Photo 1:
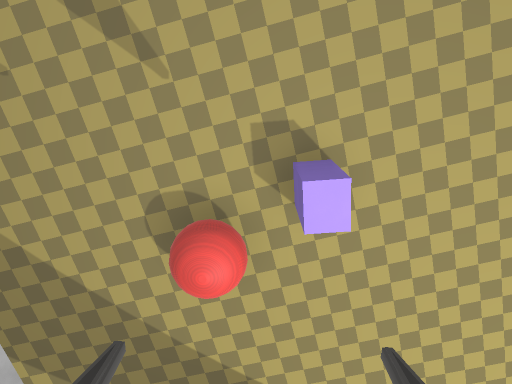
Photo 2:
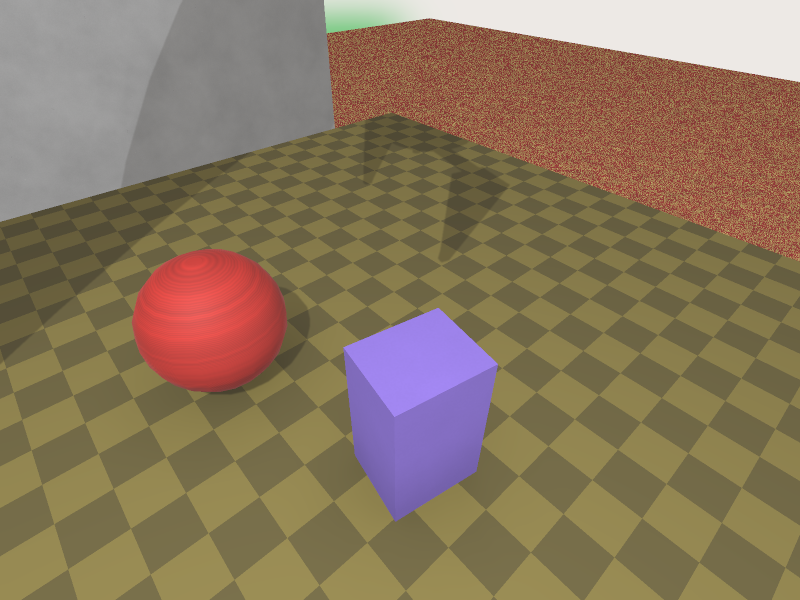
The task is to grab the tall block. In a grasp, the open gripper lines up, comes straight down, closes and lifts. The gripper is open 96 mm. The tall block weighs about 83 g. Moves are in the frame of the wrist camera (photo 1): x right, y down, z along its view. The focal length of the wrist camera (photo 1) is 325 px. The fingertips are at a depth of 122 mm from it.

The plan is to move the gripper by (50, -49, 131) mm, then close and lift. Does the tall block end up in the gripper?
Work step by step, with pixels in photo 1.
Open fingertips: (257, 203) and (380, 206)
Their height above the table: 48 mm
Way in: clear.
The fingers overlap it by 19 mm from their tips.
Width at the pads: 34 mm
Once gripped, the pads press on it about 5° from head-on.
Weight: about 83 g
Center of mass: (318, 193), 5 mm horizontally from the middle of where it's gripped
The pads can hold that.
Answer: Yes
